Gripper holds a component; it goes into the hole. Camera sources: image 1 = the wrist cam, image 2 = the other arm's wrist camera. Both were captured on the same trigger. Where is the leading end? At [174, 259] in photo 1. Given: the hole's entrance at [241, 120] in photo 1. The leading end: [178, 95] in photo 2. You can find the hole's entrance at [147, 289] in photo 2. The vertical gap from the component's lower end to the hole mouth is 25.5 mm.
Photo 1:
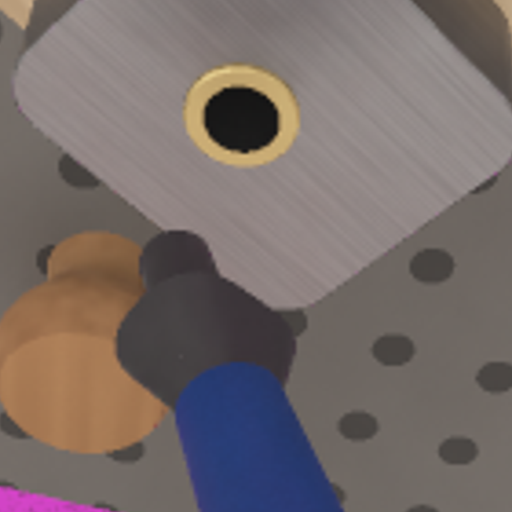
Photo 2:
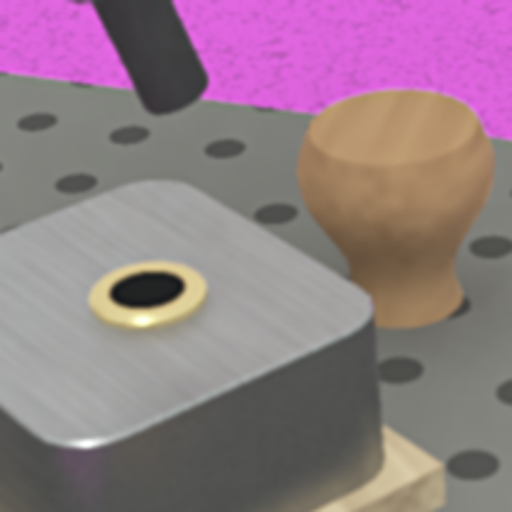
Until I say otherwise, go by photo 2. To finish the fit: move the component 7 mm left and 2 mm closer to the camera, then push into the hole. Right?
Not yet. Tilt the component's back end 18° right, pivoting on its leading end. Then make that move, and guide it straight in.
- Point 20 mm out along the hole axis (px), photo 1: [231, 211]
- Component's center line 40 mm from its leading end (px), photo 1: [251, 464]
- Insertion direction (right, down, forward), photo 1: [-0.01, -0.73, 0.68]
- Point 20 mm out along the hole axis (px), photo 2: [125, 149]
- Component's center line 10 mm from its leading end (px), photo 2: [143, 24]
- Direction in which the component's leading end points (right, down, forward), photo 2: [0.36, 0.68, 0.64]
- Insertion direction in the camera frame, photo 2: [0.06, 0.76, 0.64]
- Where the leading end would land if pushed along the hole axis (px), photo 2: [202, 276]
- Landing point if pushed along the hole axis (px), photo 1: [191, 140]
